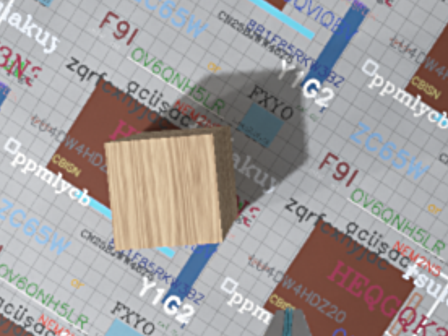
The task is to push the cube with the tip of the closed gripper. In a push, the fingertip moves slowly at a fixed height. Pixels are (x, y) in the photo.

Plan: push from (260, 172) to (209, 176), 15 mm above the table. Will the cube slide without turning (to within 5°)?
Yes.

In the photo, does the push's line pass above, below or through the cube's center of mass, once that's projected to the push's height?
Through it

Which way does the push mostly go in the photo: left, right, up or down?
left
